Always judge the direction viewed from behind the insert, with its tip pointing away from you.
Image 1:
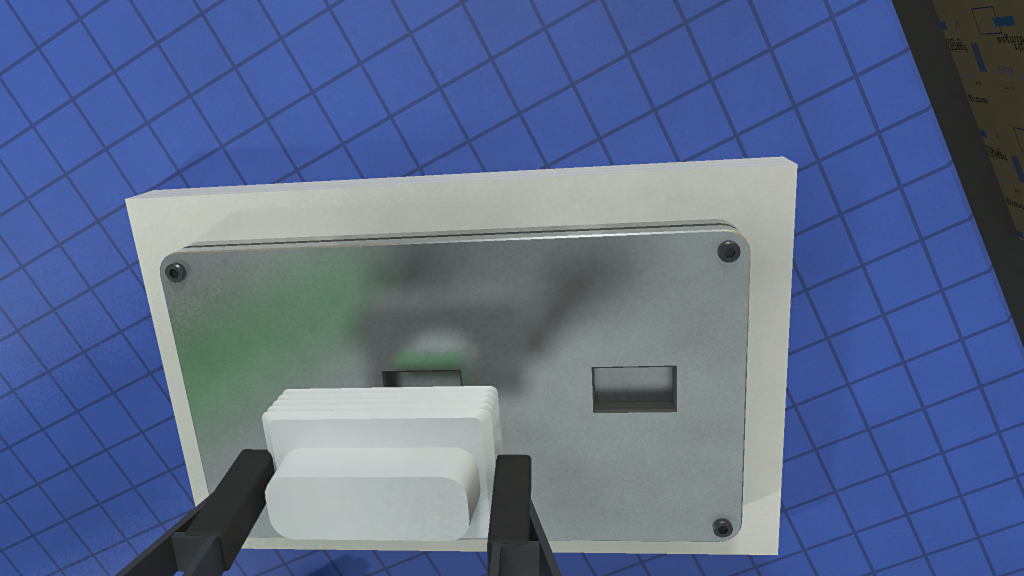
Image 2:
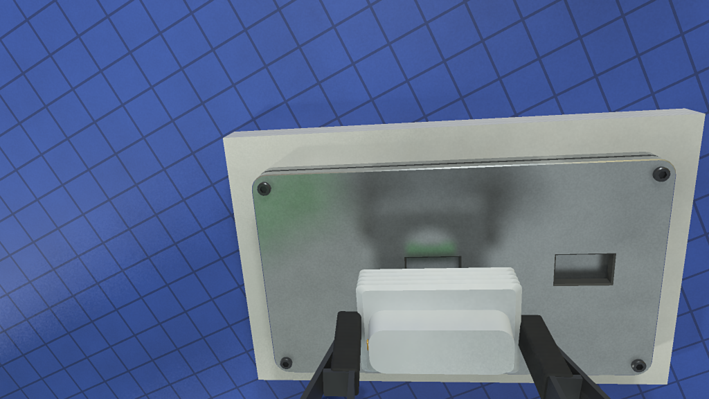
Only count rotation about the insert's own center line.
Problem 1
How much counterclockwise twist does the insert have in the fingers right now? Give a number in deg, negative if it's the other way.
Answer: 4

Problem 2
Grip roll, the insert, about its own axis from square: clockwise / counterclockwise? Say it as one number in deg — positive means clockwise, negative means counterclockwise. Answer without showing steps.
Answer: -4
